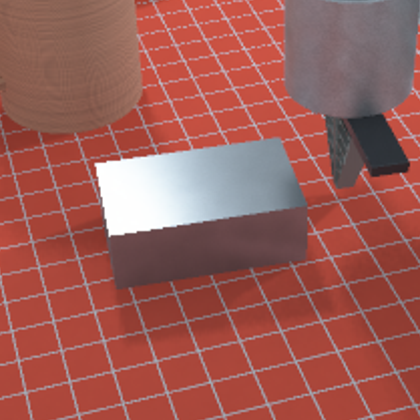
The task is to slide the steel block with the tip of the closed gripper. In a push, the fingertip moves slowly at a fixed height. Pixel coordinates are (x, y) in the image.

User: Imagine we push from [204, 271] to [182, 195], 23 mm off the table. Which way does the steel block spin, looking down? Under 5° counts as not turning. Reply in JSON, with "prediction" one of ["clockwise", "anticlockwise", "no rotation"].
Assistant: {"prediction": "clockwise"}

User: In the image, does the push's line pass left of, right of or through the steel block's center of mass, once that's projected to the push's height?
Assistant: Left of it

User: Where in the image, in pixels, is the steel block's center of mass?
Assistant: [200, 211]

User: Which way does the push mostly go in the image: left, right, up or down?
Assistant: up
